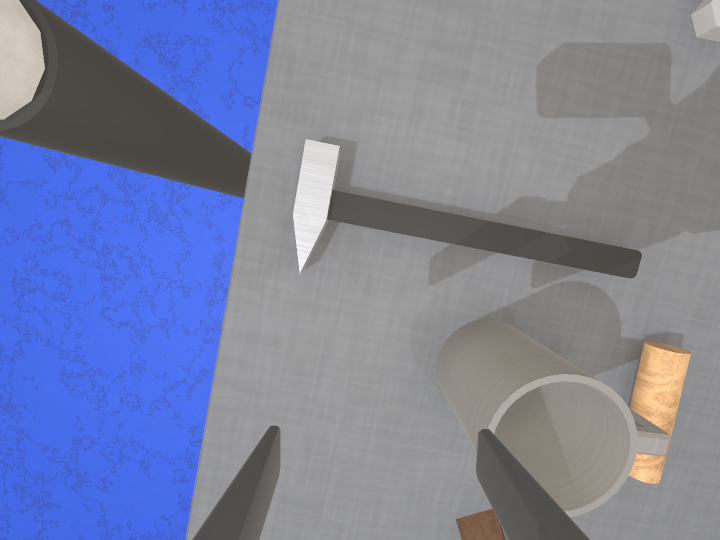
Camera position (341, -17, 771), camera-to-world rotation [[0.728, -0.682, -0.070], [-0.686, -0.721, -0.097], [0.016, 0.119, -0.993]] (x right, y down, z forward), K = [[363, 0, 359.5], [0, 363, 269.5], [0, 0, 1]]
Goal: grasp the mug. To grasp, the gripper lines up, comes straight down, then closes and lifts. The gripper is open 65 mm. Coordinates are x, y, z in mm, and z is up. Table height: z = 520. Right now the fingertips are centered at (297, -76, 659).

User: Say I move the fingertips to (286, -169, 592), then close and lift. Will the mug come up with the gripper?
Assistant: No.
